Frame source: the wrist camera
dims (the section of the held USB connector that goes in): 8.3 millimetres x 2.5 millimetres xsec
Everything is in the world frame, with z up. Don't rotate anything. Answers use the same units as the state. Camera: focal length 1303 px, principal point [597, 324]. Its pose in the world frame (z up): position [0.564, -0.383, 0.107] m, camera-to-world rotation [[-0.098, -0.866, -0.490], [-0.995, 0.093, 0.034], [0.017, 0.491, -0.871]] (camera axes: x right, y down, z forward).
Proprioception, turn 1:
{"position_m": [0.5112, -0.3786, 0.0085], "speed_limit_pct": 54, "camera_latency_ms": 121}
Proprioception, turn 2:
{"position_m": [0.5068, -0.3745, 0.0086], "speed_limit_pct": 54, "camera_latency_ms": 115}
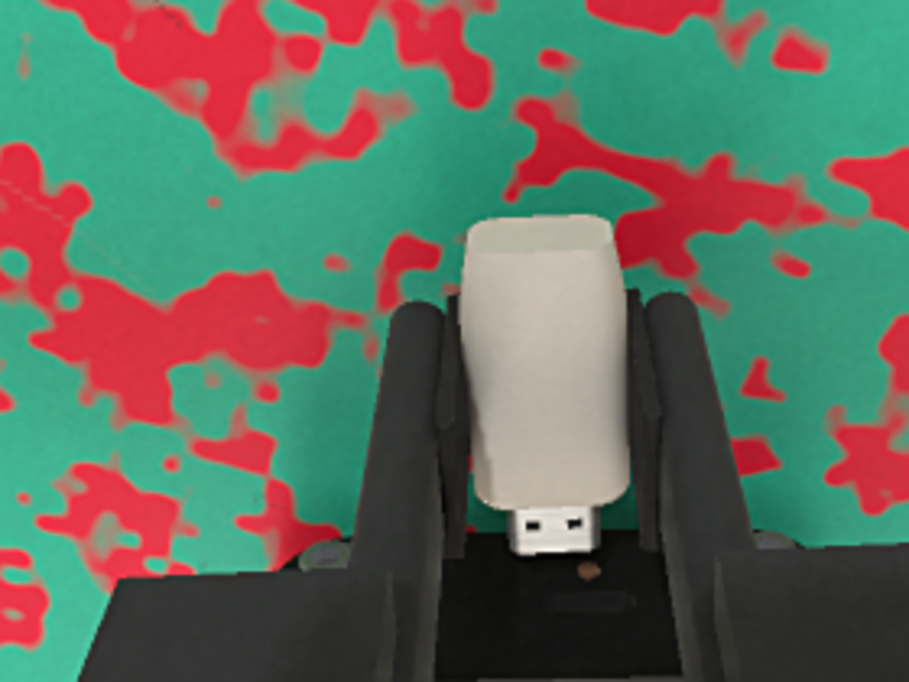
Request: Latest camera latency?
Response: 115 ms
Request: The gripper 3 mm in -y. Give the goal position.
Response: [0.5068, -0.3775, 0.0086]
